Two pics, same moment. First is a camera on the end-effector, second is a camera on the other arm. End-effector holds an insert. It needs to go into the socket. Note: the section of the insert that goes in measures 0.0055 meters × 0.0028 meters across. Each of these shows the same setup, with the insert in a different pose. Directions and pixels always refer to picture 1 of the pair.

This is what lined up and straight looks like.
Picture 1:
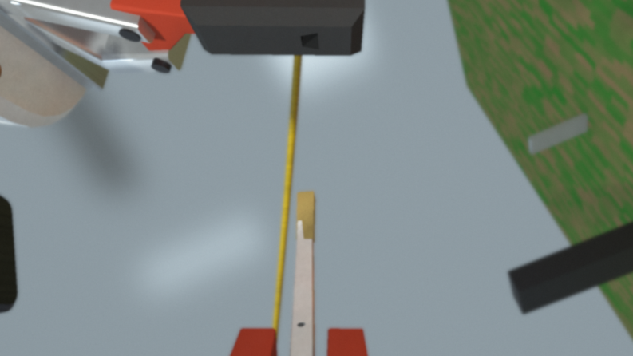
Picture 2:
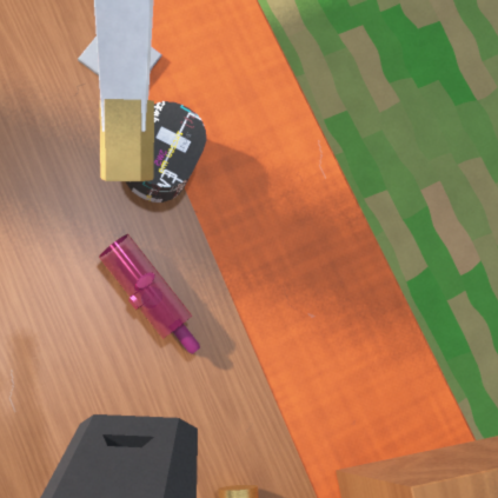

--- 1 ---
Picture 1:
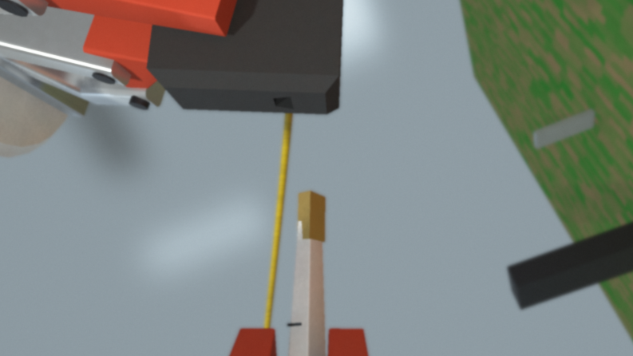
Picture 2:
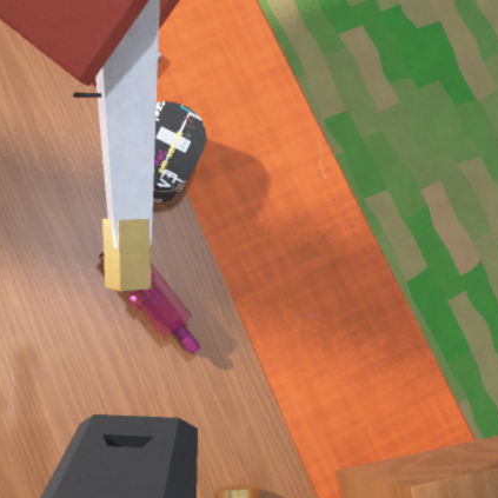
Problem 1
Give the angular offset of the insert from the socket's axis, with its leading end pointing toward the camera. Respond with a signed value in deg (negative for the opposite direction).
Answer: -2
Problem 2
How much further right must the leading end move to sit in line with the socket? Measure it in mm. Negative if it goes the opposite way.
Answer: -5.6
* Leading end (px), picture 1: (310, 194)
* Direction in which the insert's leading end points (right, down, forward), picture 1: [0.00, -0.97, 0.24]

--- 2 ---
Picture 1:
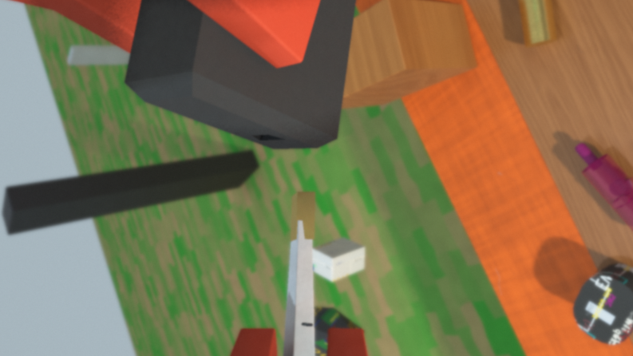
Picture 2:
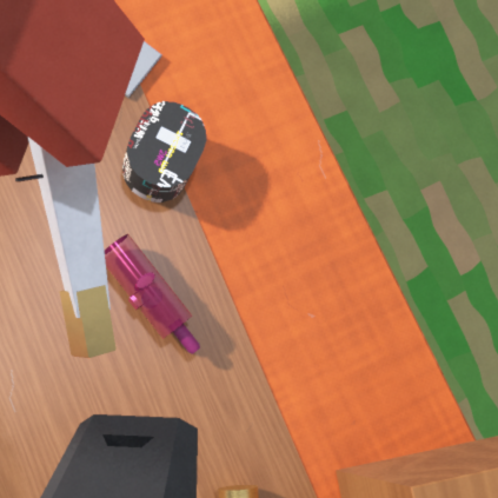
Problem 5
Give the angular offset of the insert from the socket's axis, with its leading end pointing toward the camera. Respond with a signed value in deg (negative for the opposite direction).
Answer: -6
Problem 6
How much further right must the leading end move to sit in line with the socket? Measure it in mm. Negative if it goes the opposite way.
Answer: -7.3
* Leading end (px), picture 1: (302, 194)
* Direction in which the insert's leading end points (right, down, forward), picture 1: [0.00, -0.97, 0.24]

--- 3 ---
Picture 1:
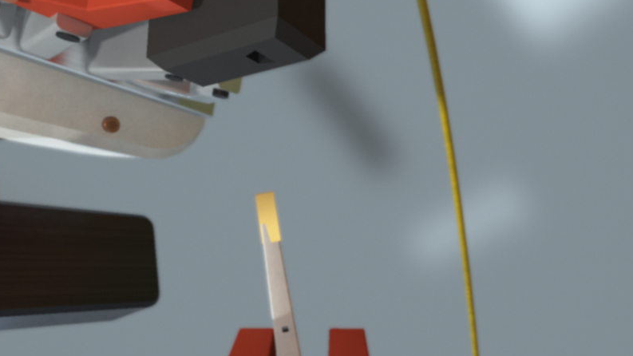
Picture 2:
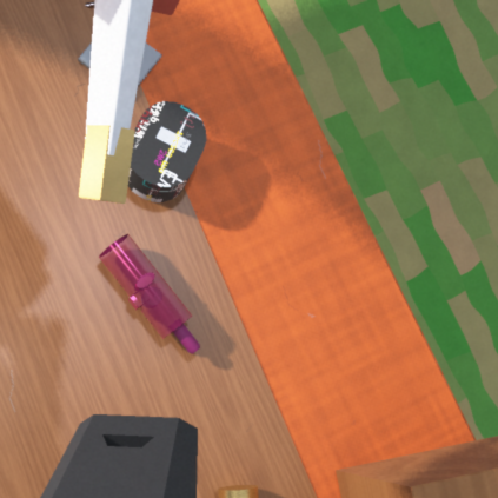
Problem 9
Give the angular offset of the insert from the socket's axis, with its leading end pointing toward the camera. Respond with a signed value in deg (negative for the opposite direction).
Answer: 1
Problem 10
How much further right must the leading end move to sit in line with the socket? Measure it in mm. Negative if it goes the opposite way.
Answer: -1.3
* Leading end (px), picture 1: (263, 194)
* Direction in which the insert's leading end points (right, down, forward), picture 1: [-0.17, -0.98, 0.13]

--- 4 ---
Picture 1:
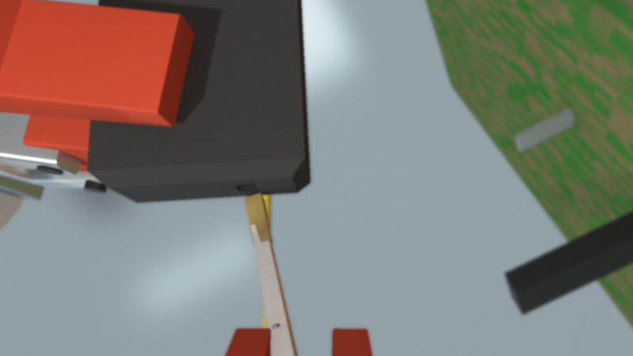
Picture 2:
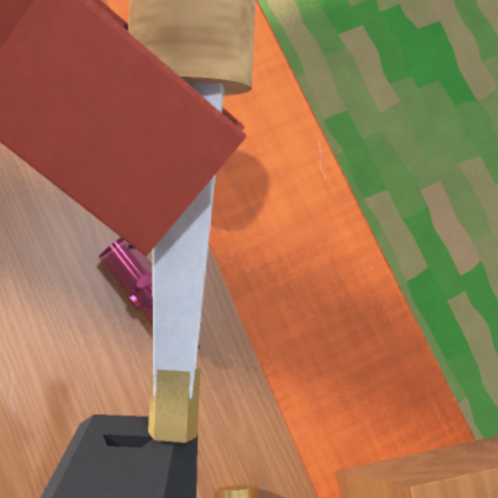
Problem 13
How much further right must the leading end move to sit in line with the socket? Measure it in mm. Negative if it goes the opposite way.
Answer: -1.1
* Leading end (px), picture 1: (254, 197)
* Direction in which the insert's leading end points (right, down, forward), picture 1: [-0.23, -0.95, 0.22]

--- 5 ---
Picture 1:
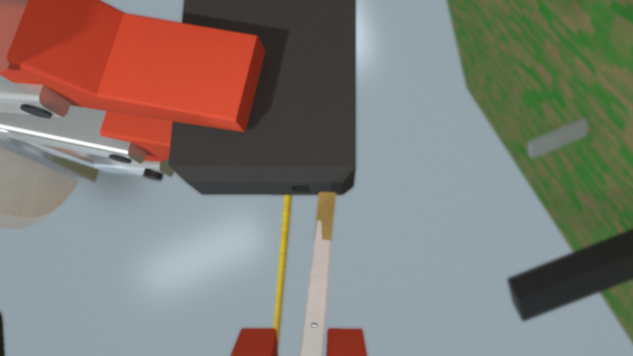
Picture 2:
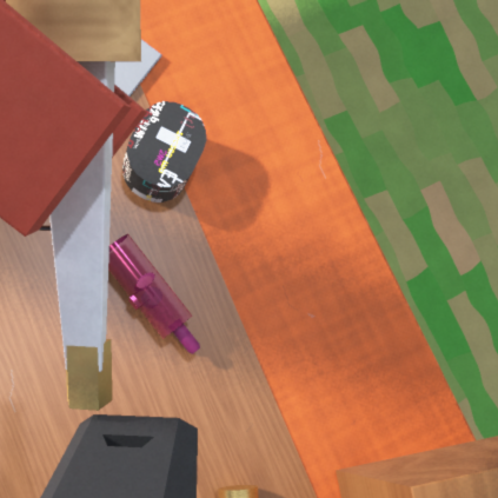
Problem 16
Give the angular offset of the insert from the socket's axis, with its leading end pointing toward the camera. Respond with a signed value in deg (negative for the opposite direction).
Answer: 0
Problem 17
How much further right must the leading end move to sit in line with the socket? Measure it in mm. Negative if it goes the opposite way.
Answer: -4.5
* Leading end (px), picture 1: (327, 194)
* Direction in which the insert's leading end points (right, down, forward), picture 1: [0.09, -0.97, 0.24]
